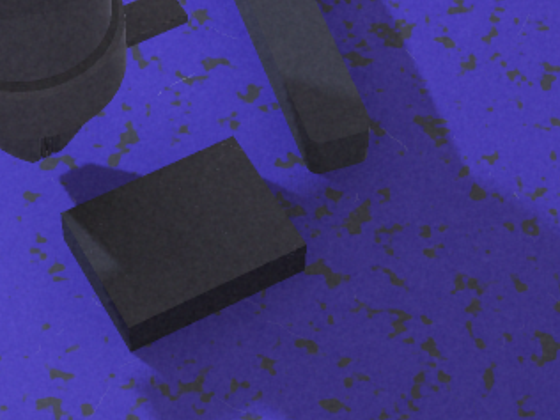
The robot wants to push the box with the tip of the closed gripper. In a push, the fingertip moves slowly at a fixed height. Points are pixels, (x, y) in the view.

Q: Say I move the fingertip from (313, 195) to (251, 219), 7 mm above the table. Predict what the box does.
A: It slides along with almost no turn.
